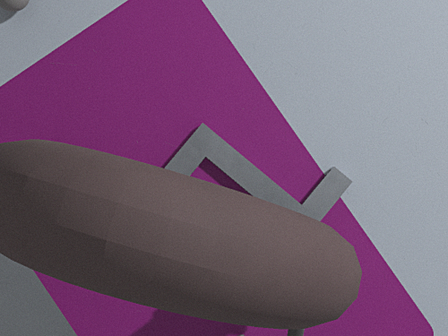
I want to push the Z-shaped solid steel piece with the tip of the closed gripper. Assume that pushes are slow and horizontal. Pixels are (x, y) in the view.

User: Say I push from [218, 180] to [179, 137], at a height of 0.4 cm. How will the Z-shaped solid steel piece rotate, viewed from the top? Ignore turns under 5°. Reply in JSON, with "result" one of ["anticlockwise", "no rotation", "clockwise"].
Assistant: {"result": "clockwise"}
